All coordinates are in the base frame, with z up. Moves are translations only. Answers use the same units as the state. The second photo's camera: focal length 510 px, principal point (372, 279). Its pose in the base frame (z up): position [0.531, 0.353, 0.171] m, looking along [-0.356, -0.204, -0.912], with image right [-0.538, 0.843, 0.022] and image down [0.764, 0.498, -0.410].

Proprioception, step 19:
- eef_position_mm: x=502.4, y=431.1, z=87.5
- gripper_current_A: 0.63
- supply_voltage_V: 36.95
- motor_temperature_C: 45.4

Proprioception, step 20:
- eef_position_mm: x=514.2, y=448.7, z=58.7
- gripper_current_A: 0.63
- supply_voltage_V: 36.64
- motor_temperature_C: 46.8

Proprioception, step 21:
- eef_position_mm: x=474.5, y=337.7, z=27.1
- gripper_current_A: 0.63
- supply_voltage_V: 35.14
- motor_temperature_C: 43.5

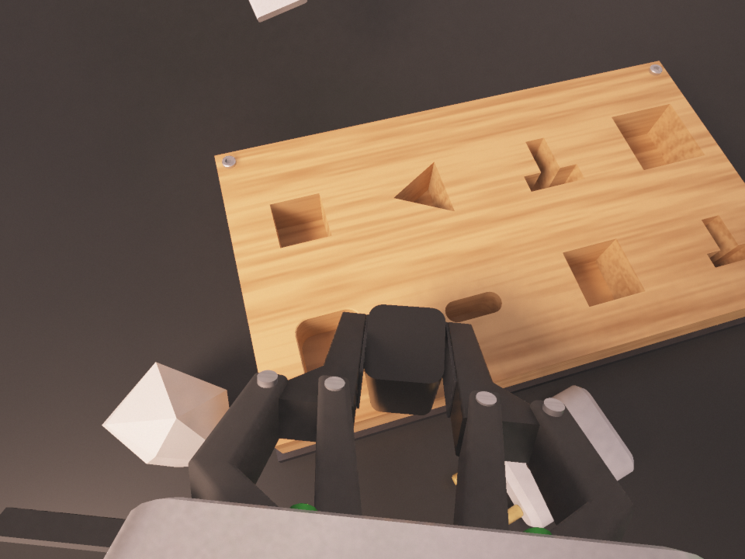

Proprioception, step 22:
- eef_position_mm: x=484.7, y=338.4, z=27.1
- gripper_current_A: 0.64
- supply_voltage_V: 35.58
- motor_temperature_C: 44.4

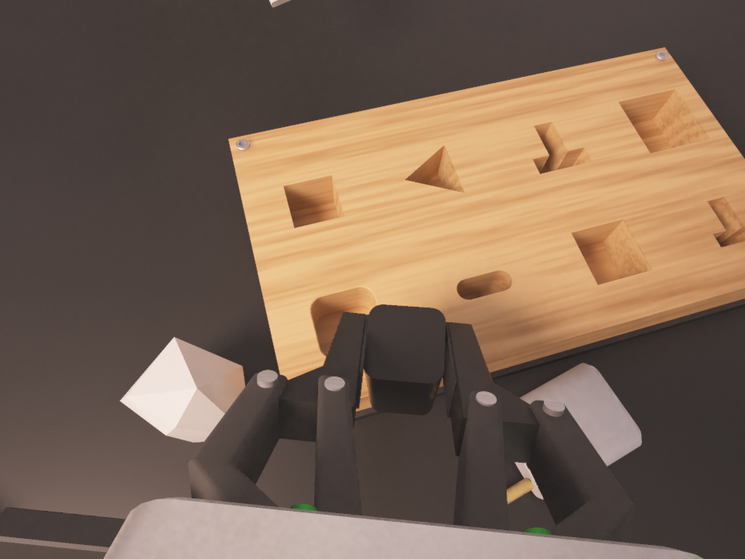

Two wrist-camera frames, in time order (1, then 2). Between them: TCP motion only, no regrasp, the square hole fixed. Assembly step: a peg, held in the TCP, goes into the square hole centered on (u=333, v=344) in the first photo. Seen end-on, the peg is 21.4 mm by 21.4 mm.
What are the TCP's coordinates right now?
x=484.7, y=338.4, z=27.1
